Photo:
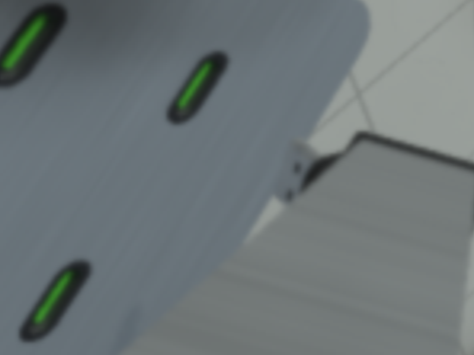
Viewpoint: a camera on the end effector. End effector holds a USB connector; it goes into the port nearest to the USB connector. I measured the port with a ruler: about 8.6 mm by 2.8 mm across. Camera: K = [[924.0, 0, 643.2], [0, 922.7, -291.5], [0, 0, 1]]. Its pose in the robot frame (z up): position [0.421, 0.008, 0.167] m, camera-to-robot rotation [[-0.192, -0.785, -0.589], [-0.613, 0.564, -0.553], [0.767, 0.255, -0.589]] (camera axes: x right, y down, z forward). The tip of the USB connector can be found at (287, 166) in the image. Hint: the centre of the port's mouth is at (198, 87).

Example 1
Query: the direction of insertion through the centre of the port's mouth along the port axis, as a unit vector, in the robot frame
[0.00, 0.00, -1.00]

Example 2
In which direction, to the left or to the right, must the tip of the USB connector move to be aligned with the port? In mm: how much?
1.0 mm left

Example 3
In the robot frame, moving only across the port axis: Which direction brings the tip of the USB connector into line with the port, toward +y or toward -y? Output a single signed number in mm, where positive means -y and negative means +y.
-1.1

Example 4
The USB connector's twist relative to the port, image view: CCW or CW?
CCW

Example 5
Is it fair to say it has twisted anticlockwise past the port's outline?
Yes

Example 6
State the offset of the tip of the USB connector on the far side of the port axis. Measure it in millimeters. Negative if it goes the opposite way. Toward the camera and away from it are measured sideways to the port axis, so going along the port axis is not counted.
+2.8

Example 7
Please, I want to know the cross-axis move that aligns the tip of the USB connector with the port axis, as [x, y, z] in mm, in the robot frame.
[2.8, 1.1, 0.0]

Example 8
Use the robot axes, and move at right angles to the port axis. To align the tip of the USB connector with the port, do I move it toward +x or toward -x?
+x
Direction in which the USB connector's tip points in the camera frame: [-0.79, -0.22, 0.58]
